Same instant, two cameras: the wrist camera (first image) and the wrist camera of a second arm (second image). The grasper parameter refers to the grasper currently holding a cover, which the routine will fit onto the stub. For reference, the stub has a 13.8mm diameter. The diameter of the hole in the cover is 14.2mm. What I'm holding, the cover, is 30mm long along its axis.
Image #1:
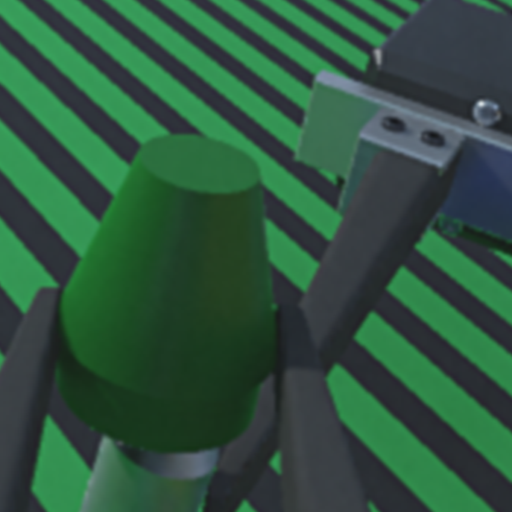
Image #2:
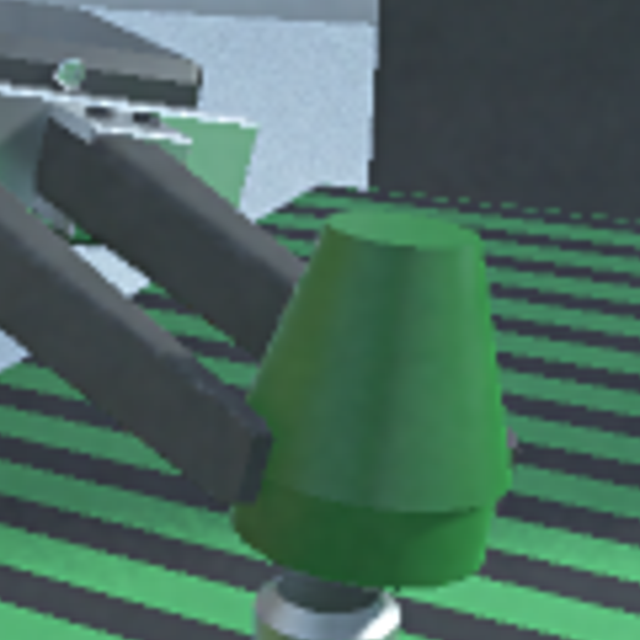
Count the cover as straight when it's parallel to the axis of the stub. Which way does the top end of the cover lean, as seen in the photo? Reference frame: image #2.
Right
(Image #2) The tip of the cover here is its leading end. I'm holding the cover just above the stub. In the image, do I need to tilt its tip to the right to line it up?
Yes
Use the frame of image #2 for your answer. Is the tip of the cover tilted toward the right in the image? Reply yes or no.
no
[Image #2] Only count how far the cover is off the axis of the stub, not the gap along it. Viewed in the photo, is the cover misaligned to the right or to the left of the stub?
Right
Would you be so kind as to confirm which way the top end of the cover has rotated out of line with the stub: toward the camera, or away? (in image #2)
Away
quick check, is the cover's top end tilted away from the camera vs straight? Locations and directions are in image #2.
yes
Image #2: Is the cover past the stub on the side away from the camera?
Yes
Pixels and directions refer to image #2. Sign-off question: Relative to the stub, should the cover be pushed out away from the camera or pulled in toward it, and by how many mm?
In toward the camera, 2 mm
